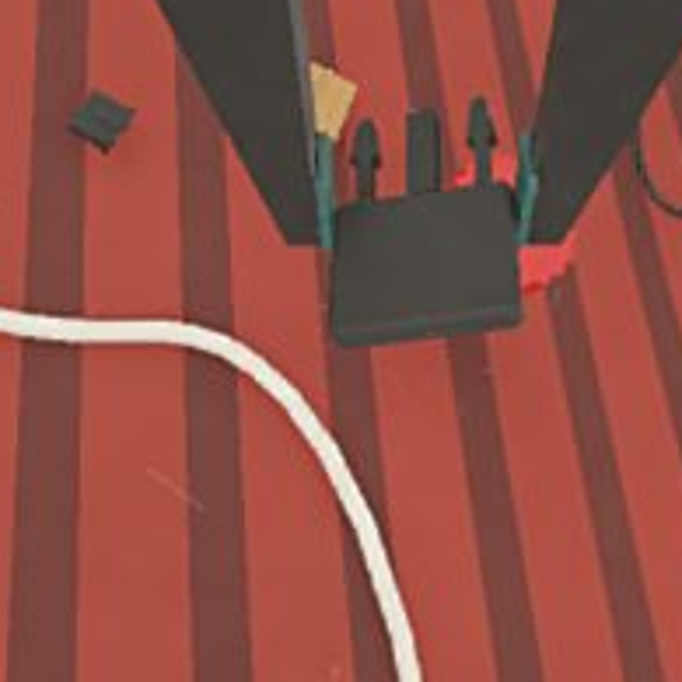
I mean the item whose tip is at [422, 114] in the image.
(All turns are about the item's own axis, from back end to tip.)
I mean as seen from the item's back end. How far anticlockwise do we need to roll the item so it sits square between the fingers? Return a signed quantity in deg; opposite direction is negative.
-17

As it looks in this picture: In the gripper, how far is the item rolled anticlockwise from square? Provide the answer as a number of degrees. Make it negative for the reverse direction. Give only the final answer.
17

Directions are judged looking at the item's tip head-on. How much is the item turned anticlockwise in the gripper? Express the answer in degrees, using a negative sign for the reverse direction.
-17
